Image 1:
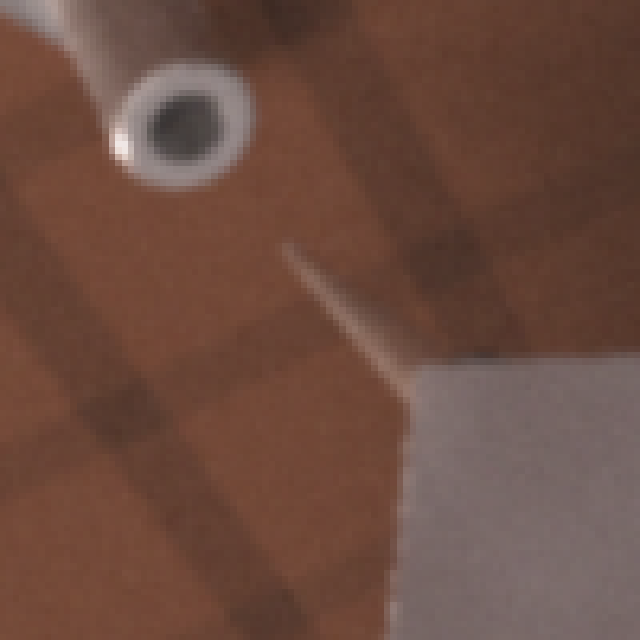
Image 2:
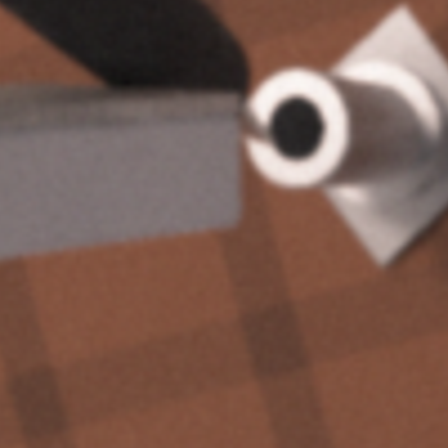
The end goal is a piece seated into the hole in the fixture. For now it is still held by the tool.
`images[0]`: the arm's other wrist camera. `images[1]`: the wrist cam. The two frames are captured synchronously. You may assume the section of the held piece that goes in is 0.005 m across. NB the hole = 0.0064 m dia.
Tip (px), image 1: (288, 246)
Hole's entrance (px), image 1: (187, 128)
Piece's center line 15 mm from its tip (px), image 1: (375, 326)
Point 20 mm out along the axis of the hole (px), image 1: (259, 264)
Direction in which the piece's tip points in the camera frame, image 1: [-0.50, -0.37, 0.78]
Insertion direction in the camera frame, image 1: [-0.39, -0.53, 0.75]
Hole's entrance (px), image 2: (296, 128)
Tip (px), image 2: (266, 139)
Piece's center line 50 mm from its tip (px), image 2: (131, 19)
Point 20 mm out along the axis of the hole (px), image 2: (228, 122)
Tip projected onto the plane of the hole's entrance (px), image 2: (322, 143)
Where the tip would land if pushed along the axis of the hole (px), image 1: (224, 130)
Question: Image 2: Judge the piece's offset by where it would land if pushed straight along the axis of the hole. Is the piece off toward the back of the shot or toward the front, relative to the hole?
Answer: Toward the front
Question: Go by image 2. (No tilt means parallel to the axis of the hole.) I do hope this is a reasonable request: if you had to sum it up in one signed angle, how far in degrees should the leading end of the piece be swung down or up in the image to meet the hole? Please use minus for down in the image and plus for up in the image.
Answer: +8°
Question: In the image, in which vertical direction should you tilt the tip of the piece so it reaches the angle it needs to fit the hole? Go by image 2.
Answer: Up
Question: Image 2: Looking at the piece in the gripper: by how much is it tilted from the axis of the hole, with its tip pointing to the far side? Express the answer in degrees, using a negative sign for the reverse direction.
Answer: 8
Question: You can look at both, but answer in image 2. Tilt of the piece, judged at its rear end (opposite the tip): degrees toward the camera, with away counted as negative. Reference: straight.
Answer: 8°
